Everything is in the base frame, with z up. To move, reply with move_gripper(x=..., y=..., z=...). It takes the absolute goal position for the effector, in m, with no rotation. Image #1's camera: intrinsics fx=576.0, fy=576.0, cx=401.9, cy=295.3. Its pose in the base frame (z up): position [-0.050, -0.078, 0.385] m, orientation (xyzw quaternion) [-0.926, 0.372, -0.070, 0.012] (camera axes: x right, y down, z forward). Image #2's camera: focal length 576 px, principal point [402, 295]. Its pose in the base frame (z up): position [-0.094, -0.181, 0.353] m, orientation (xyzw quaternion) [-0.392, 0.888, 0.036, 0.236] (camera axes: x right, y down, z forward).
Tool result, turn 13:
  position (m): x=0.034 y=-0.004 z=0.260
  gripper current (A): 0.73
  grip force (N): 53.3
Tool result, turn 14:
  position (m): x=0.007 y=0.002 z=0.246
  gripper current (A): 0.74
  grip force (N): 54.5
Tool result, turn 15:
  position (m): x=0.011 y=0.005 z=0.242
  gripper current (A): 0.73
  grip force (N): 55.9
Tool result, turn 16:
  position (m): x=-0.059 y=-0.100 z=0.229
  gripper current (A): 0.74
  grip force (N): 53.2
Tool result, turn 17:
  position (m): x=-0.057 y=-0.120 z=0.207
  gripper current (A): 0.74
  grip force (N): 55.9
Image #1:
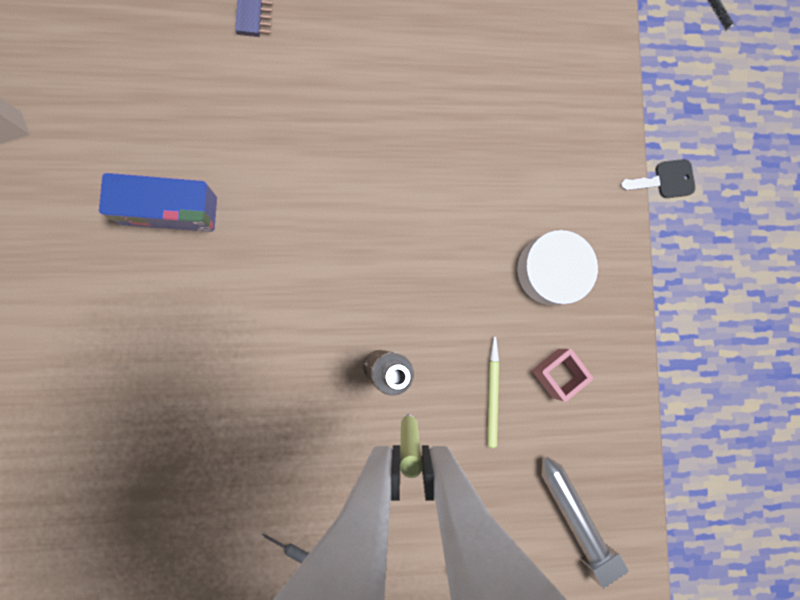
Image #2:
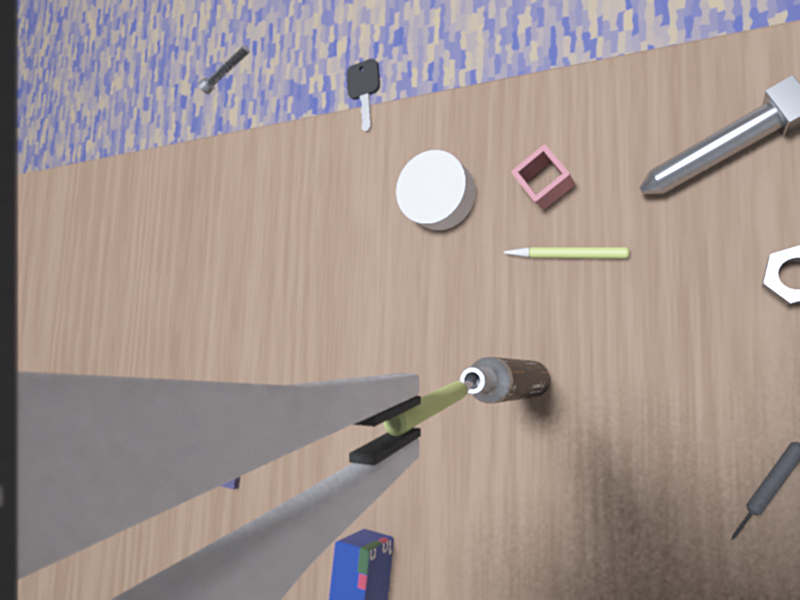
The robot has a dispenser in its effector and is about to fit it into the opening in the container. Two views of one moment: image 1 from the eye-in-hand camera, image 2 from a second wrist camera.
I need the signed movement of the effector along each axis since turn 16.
x=0.002 y=-0.020 z=-0.022

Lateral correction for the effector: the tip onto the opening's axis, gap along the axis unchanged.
move_gripper(x=-0.048, y=-0.110, z=0.207)

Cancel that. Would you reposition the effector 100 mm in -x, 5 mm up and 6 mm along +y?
move_gripper(x=-0.157, y=-0.114, z=0.212)
